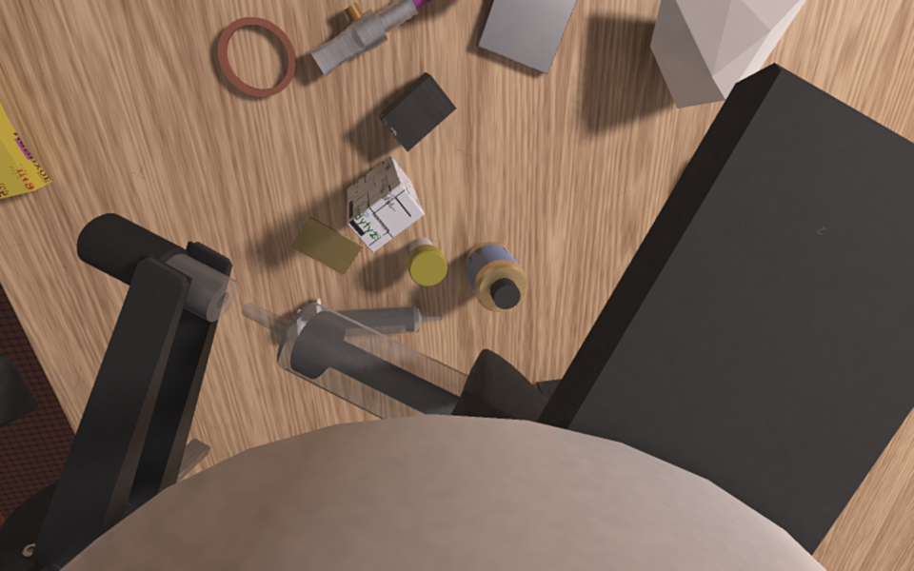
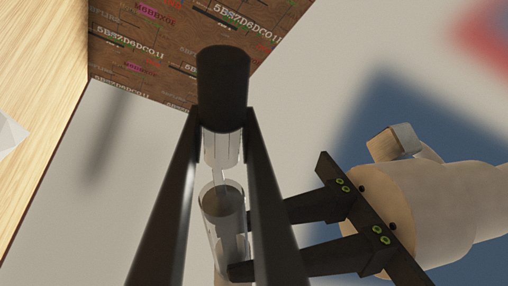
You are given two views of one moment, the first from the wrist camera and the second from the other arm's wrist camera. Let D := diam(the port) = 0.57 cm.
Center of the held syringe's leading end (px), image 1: (246, 308)
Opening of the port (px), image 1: (222, 300)
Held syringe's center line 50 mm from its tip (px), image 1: (388, 379)
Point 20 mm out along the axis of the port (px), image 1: (280, 330)
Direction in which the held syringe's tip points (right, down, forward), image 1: [-0.90, -0.40, 0.17]
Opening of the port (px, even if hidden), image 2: (221, 157)
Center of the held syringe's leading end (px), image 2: (217, 169)
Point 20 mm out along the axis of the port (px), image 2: (221, 190)
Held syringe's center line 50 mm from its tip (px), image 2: (227, 229)
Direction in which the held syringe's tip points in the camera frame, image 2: [-0.02, -0.70, -0.71]
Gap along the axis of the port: 6.9 mm
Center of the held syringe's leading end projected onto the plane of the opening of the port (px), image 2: (217, 157)
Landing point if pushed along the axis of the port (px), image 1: (226, 298)
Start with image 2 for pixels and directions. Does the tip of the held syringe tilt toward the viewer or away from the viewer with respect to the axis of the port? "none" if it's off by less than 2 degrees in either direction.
Toward
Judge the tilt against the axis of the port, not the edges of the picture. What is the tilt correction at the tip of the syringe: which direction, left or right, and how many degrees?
Right, 6°
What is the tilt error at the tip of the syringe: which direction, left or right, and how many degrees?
Left, 6°
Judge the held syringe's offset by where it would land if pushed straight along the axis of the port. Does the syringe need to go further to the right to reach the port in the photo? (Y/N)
Y
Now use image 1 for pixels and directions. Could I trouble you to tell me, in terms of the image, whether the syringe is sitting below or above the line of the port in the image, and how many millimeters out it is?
Above, 1.1 mm
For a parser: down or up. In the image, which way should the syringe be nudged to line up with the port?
down
